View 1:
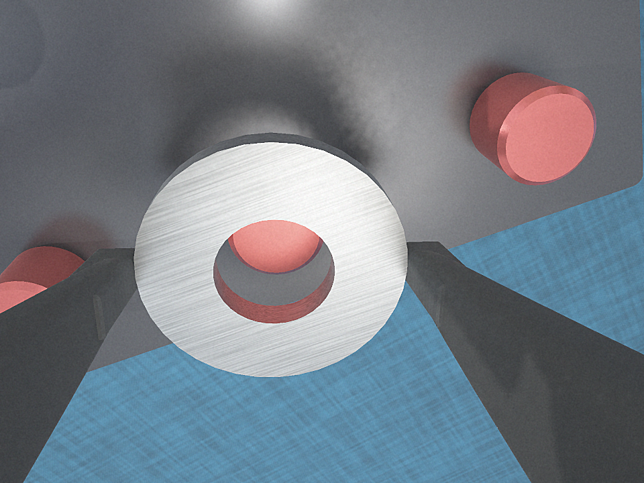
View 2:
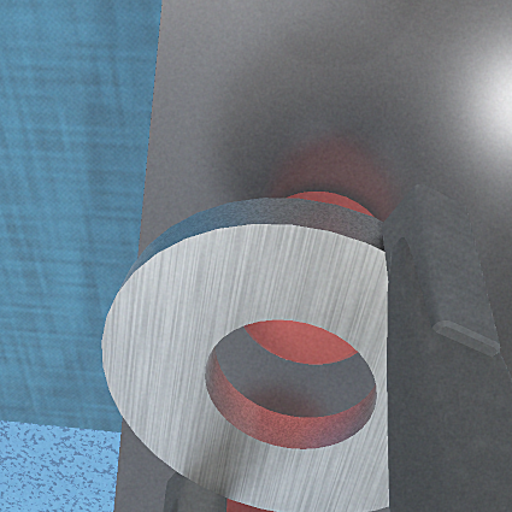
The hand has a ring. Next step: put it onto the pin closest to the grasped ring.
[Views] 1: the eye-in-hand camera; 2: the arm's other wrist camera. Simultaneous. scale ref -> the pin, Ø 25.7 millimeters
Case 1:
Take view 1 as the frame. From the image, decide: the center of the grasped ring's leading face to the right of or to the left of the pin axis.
left

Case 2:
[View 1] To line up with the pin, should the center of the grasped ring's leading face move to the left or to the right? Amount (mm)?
0.7 mm right

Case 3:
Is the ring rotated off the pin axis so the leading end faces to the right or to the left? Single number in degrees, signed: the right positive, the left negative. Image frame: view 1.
0

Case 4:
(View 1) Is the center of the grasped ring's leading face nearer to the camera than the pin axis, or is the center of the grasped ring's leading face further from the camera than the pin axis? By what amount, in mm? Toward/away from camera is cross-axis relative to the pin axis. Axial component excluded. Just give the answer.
0.0 mm
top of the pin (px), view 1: (276, 235)
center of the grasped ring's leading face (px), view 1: (274, 258)
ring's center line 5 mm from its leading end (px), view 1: (274, 269)
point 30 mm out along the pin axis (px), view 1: (278, 301)
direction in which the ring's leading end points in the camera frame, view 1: [-0.09, -0.46, 0.88]
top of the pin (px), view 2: (305, 315)
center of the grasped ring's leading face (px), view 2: (297, 357)
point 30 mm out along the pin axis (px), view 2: (276, 440)
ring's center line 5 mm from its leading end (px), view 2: (292, 377)
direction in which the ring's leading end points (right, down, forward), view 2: [0.15, -0.58, 0.80]
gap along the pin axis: 11.9 mm
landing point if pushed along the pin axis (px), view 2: (307, 312)
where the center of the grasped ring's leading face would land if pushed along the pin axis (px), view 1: (273, 235)
